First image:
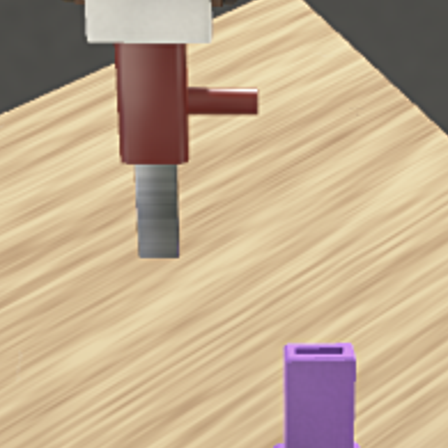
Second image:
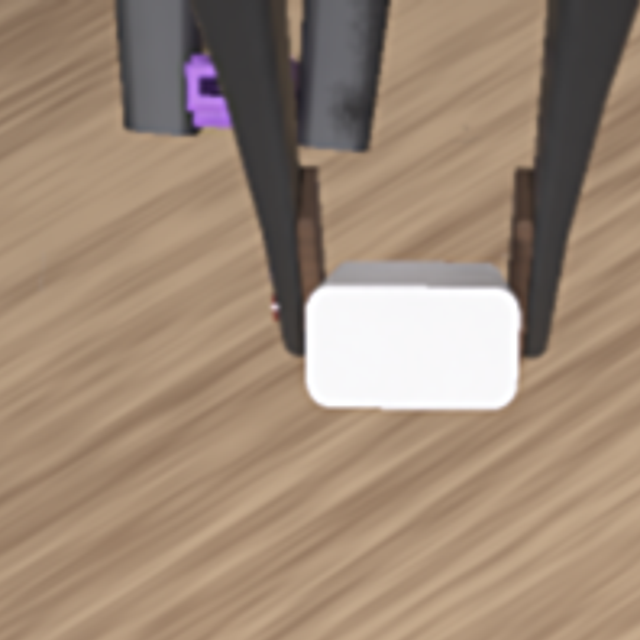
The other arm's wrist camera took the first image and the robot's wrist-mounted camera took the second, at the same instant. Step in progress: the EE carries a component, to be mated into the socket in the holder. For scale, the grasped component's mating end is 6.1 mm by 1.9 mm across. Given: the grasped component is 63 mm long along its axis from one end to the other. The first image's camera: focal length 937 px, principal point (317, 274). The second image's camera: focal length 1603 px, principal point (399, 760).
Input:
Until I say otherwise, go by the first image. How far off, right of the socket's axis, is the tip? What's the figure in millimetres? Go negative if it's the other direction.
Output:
-22.2
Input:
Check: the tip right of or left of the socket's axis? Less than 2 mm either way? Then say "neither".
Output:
Left
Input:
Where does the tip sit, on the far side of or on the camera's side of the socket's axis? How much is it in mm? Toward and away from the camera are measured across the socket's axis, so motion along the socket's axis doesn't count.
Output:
21.5 mm to the far side
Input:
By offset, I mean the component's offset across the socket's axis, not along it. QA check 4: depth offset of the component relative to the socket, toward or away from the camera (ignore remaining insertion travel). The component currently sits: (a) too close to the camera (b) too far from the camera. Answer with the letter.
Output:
b
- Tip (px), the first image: (159, 256)
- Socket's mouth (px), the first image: (319, 350)
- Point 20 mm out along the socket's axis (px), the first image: (321, 206)
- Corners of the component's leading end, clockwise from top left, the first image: (139, 254), (180, 254), (179, 258), (138, 258)
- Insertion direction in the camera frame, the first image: [-0.01, 0.94, 0.34]
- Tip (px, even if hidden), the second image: (420, 285)
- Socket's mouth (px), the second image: (226, 86)
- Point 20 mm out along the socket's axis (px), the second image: (204, 79)
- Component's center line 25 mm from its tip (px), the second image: (417, 305)
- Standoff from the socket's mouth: 6.3 mm
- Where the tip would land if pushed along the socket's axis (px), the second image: (420, 281)
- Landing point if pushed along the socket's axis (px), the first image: (161, 295)
